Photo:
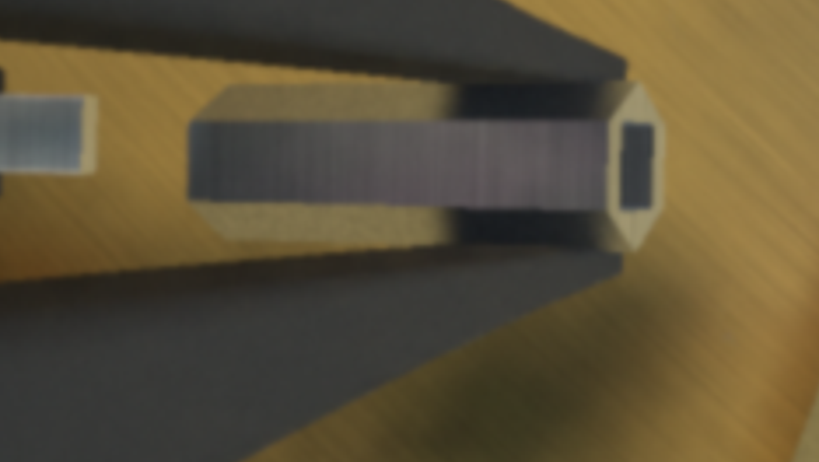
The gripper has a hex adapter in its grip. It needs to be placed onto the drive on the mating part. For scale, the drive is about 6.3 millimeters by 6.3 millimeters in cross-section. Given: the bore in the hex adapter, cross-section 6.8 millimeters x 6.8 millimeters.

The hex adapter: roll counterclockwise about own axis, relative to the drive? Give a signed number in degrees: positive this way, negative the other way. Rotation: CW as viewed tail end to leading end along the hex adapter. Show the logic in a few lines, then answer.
Across its leading end, its midline runs from (222,234) to (225,89)
Matched to the drive, that would run from (223,234) to (224,89)
So it's rolled about 1° clockwise
So: -1

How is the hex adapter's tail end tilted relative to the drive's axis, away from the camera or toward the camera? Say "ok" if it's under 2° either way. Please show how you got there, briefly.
If it were straight, the hex adapter would be seen about 83° from end-on
It's seen about 53° from end-on
Its tail end leans 83 - 53 = 30° toward the camera, so its leading end points away from the camera
So: toward

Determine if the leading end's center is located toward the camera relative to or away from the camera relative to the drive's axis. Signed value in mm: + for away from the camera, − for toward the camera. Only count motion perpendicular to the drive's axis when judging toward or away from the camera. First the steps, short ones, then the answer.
Leading end at (223,161), drive at (89,134)
Gap along the axis ≈ 11.2 mm
Pushed straight on, it lands at (99,159)
Its miss has a component of 11.2 px away from the camera
Scale that way ≈ 2.23 px/mm
Offset = 11.2 / 2.23 = 5.0 mm
So: 5.0
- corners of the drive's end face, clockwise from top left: (83,94), (98,96), (95,172), (80,174)
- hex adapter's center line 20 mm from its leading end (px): (418,163)
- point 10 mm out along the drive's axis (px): (203,137)
